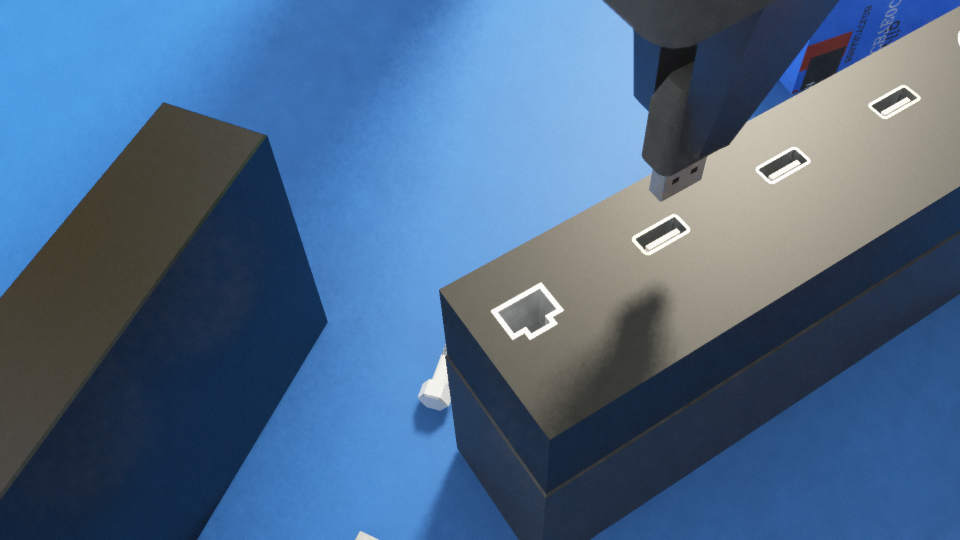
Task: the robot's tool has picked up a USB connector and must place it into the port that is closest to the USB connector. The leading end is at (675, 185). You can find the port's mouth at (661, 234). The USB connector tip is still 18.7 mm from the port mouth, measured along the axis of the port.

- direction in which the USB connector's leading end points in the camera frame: [0.03, 0.56, 0.83]
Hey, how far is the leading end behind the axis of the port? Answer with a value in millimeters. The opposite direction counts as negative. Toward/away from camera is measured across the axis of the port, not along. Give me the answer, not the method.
0.6
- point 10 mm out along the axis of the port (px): (666, 209)
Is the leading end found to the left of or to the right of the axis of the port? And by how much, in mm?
right, 0.8 mm
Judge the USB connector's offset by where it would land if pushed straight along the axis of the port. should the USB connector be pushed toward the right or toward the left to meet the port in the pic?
toward the left
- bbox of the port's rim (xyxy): [634, 216, 687, 253]
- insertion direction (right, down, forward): [0.03, 0.56, 0.83]
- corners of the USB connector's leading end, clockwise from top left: (648, 190), (689, 167), (701, 180), (660, 203)
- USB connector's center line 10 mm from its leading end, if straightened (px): (681, 156)
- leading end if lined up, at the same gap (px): (671, 186)
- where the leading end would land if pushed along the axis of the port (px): (664, 233)
